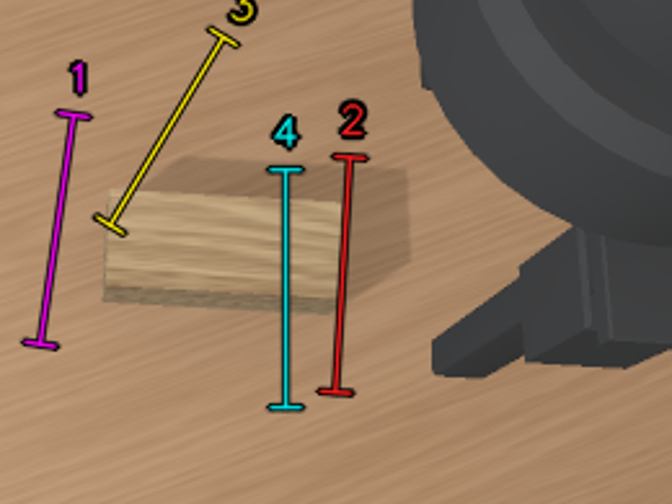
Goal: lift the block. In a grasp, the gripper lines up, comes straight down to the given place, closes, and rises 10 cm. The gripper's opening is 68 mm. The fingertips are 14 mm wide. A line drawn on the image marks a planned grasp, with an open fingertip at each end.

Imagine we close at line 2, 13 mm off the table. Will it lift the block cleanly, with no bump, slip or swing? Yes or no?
Yes
